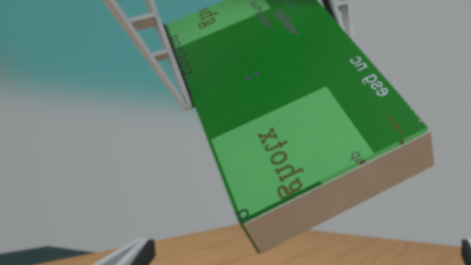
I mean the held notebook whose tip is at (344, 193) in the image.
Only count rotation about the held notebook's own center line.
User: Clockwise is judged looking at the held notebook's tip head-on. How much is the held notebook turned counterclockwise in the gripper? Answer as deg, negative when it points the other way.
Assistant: +13
